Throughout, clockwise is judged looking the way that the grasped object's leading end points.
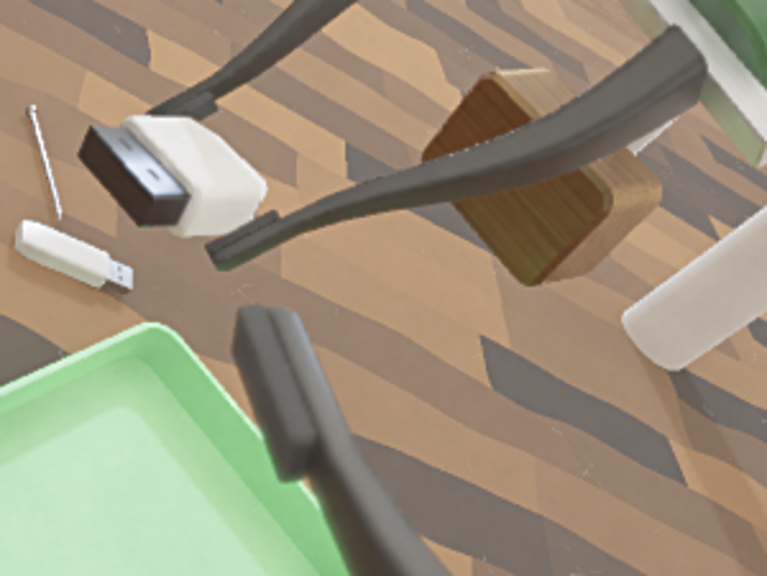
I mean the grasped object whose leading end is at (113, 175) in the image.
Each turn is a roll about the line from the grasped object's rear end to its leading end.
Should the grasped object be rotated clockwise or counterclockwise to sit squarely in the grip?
Counterclockwise
